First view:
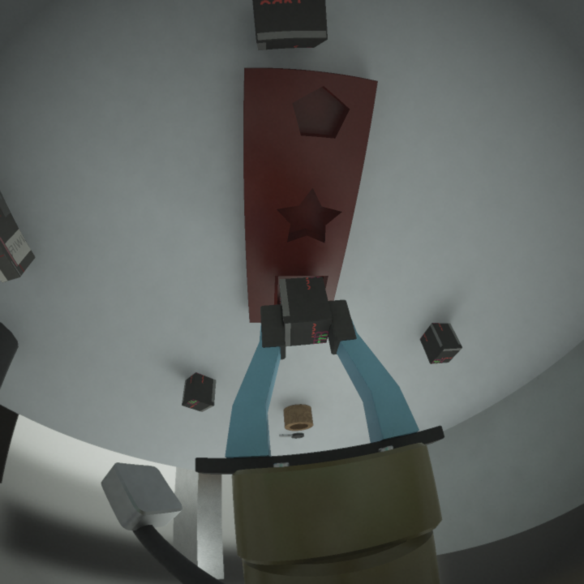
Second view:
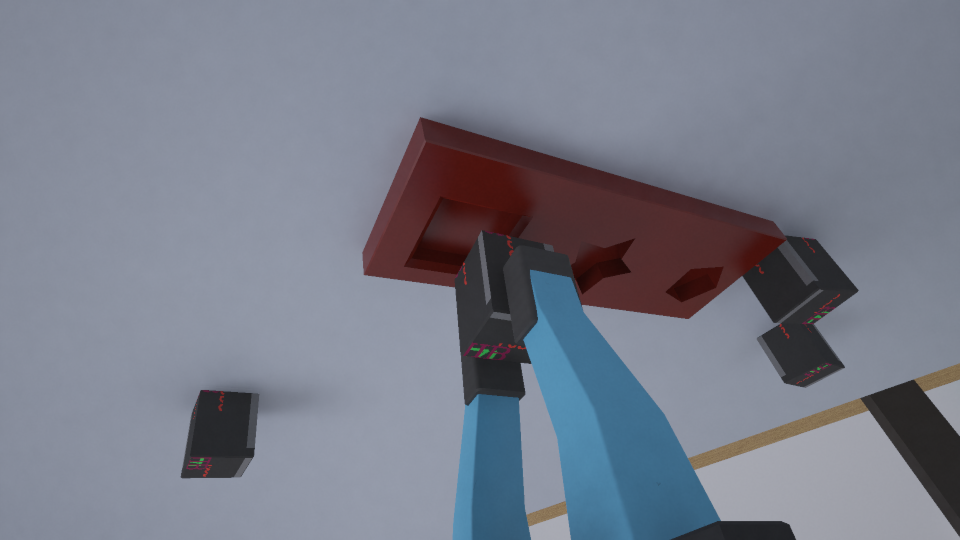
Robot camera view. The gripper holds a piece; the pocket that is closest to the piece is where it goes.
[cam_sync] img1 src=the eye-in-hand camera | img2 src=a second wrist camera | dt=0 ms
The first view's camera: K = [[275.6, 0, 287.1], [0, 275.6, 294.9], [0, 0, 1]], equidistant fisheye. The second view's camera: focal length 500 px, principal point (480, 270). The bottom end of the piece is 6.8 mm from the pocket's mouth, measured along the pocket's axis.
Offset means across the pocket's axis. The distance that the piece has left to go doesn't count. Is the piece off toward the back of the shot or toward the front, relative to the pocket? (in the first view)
Toward the front
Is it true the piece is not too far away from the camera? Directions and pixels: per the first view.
Yes
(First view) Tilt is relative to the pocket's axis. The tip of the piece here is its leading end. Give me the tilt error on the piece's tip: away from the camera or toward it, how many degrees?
Toward the camera, 6°
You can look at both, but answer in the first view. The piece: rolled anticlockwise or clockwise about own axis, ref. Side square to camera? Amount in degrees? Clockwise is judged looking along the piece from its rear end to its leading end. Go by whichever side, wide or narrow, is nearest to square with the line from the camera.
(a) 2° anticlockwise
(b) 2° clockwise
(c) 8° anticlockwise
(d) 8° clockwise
d
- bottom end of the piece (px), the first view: (300, 291)
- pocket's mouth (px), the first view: (299, 294)
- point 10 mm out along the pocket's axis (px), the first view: (301, 307)
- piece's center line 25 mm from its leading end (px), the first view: (306, 330)
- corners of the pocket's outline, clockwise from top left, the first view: (278, 278), (324, 278), (318, 309), (277, 310)
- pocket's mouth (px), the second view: (467, 242)
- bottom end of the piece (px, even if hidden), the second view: (502, 261)
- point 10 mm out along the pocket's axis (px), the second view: (473, 268)
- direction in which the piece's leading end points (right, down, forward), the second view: [-0.09, -0.77, 0.64]
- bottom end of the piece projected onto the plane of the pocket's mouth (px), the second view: (497, 244)
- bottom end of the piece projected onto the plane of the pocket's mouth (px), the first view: (298, 282)
